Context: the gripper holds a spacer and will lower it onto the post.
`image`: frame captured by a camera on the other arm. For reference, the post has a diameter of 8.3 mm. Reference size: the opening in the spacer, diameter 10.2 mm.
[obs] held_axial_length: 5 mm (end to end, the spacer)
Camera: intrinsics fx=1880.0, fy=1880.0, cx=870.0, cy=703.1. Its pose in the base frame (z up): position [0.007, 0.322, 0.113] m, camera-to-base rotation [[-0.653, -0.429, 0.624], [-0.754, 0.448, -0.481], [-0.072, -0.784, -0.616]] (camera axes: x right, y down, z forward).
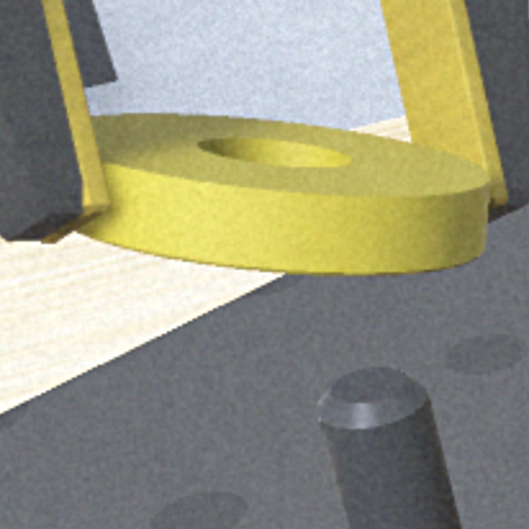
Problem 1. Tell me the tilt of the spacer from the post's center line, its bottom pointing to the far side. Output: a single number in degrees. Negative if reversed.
-10
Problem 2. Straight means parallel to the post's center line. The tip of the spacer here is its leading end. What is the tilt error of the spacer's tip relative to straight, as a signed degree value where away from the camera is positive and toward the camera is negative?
-10°
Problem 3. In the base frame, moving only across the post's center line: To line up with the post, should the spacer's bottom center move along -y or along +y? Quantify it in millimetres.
-y, 3 mm
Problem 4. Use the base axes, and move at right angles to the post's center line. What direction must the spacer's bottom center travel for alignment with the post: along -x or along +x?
-x
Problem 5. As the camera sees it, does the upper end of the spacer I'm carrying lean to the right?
Yes
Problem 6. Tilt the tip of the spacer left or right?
Right
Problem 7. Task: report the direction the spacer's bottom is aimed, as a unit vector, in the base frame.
[-0.05, 0.32, -0.94]
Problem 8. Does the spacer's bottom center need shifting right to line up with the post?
yes
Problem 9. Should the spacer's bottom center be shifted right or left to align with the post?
right
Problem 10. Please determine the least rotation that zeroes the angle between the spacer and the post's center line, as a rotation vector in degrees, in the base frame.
[-19, -3, 0]
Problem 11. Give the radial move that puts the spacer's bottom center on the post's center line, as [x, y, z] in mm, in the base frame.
[-1.2, -3.2, 0.0]
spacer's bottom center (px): [274, 228]
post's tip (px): [368, 384]
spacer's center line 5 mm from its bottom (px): [275, 154]
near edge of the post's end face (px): [373, 401]
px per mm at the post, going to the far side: 6.1
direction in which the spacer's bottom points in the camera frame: [-0.14, 0.91, 0.39]
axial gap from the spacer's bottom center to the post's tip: 13 mm
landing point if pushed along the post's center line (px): [322, 395]
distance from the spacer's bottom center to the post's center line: 3 mm
